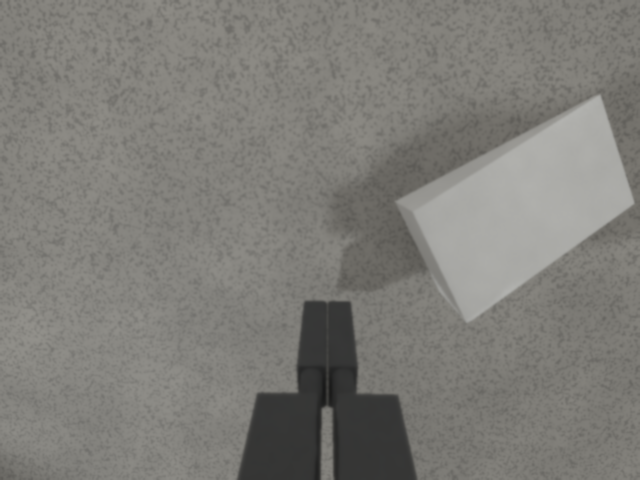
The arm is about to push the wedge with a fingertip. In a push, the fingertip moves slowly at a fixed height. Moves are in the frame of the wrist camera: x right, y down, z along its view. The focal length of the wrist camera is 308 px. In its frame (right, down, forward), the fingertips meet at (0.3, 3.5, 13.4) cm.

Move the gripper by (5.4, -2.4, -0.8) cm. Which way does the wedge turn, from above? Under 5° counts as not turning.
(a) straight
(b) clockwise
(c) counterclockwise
a

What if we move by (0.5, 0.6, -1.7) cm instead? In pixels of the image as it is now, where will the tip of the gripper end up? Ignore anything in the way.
(341, 346)
